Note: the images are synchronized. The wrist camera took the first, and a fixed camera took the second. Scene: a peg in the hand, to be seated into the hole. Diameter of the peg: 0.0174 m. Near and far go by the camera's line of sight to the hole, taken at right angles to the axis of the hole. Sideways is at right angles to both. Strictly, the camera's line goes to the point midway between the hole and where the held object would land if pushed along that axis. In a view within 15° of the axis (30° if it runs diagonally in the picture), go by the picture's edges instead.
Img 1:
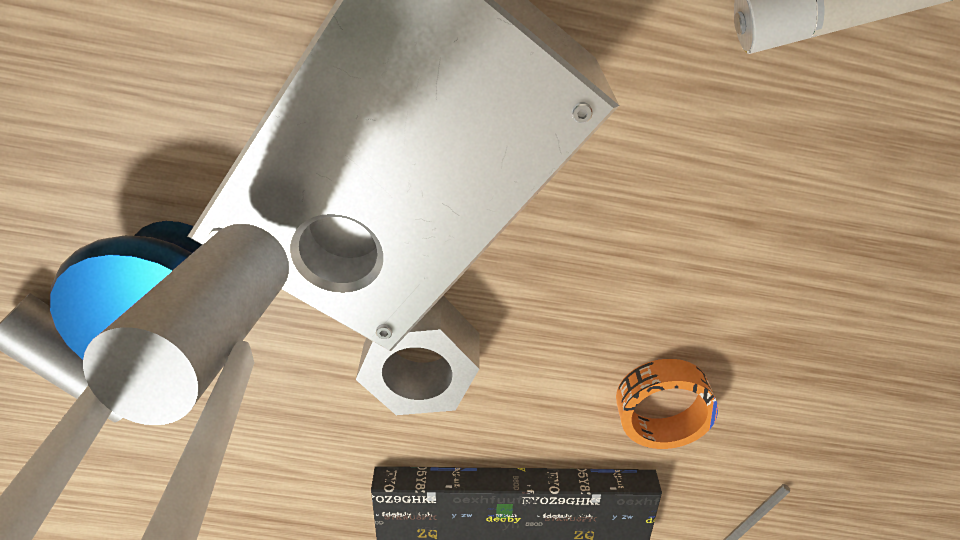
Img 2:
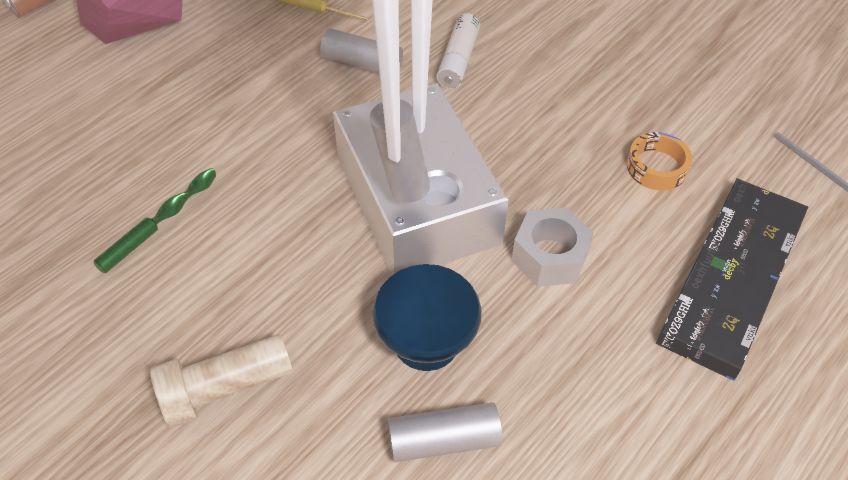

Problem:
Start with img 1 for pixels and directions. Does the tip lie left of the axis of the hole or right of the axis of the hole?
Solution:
Left

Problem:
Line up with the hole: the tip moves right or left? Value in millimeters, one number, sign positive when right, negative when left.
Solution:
17

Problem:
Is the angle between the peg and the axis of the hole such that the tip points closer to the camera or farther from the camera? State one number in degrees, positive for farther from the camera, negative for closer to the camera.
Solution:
6.7

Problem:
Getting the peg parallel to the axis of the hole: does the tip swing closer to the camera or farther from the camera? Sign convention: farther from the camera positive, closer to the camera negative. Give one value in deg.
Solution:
-6.7

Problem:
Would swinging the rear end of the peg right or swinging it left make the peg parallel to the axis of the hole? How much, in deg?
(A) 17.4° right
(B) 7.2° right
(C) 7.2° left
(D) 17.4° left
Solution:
B
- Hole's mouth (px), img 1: (336, 254)
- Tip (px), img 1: (248, 262)
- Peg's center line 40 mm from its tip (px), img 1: (151, 366)
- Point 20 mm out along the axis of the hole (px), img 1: (319, 307)
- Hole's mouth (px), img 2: (439, 187)
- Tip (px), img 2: (410, 187)
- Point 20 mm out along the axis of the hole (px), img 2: (440, 157)
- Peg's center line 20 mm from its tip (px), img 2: (401, 155)
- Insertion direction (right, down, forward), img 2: [-0.01, 0.61, 0.80]
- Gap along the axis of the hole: 12 mm
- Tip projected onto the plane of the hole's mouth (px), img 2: (410, 205)
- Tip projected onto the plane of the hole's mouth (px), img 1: (264, 232)

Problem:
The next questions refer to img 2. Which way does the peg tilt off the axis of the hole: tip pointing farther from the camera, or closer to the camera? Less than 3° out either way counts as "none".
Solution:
none

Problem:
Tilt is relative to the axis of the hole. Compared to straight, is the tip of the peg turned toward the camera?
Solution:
Yes
